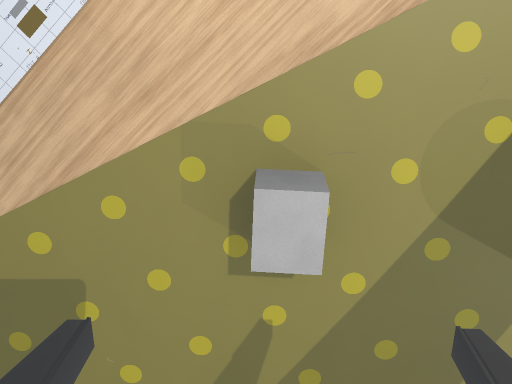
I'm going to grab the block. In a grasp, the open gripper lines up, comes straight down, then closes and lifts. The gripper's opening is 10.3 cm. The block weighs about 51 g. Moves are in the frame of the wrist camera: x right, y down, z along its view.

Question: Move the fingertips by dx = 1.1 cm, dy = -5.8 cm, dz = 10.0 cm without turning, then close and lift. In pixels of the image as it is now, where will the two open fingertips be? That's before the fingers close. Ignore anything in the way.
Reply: (183, 157) and (392, 159)

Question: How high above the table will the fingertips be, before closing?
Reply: 2.5 cm

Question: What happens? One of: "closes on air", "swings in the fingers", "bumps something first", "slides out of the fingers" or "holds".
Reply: closes on air

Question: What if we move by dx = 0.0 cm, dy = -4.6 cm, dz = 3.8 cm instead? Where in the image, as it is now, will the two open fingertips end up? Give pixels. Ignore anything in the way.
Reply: (127, 176) and (410, 180)

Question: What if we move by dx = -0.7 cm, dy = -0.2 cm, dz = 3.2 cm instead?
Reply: (103, 300) and (395, 307)

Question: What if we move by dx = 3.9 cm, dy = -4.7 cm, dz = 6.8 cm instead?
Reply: (236, 176) and (478, 179)

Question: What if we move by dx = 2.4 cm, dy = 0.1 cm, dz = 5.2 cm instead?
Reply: (197, 297) and (459, 303)

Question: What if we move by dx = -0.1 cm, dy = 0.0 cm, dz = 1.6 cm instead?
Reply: (108, 317) and (430, 324)

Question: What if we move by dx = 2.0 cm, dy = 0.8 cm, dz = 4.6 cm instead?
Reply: (185, 317) and (455, 323)
